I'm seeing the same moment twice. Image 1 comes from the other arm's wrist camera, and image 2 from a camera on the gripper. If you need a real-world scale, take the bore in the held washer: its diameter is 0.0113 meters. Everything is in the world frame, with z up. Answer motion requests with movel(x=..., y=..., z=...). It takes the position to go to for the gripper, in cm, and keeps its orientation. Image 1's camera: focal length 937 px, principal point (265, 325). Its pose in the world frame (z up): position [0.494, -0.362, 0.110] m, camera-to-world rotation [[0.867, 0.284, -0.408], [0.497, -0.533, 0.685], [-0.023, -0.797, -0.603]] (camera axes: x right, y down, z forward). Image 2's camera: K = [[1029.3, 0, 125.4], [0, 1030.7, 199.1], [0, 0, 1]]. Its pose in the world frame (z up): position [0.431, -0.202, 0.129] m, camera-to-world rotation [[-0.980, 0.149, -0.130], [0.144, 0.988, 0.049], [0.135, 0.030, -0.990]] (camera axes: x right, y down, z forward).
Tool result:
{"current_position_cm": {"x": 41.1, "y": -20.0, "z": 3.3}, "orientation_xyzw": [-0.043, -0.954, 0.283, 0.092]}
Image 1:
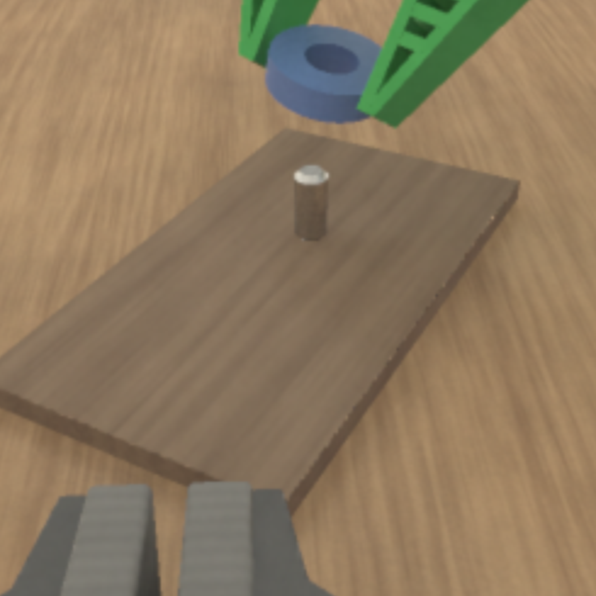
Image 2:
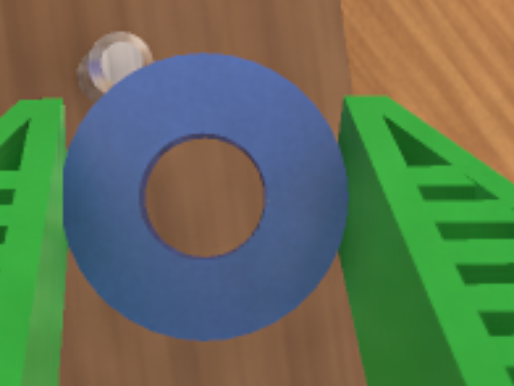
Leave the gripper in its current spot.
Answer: movel(x=41.1, y=-20.0, z=3.3)

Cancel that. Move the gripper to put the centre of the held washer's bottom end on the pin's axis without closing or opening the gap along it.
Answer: movel(x=41.5, y=-21.5, z=3.3)
